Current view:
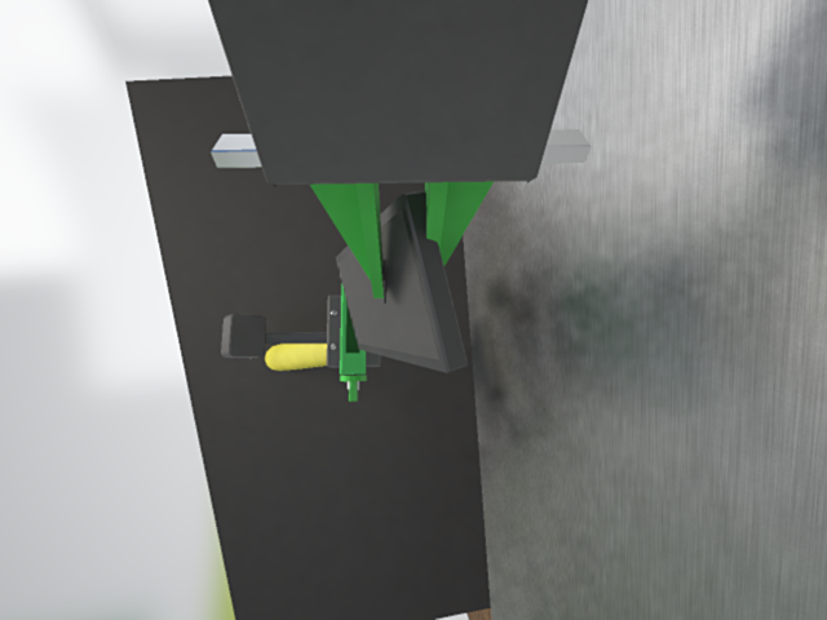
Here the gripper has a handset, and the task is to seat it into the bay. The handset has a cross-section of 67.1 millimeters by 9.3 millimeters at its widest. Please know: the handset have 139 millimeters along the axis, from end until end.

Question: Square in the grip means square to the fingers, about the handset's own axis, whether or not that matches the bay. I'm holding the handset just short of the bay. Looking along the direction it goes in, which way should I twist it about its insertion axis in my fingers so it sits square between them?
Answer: Clockwise

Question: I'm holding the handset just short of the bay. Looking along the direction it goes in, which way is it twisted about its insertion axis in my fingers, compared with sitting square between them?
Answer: Counterclockwise

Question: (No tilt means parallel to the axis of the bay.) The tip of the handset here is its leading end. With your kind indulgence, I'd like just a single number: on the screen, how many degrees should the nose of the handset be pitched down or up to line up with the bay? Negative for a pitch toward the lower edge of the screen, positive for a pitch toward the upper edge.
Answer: -7°

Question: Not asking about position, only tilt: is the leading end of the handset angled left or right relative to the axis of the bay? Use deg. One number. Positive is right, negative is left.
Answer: -13

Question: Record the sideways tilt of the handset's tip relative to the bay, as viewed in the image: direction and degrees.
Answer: Left, 13°

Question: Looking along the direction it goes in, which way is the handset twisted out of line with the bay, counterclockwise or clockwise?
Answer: It's twisted 16° counterclockwise out of line.
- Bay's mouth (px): (353, 308)
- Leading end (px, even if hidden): (353, 302)
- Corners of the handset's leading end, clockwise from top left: (336, 258), (346, 256), (369, 344), (359, 347)
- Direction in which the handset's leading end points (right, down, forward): [-0.35, 0.05, 0.94]

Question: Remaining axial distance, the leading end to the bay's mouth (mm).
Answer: Unclear when looking along the axis: probably 16 to 46 mm. A look from the side would help.
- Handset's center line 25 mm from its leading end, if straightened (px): (353, 294)
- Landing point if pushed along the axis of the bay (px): (353, 307)
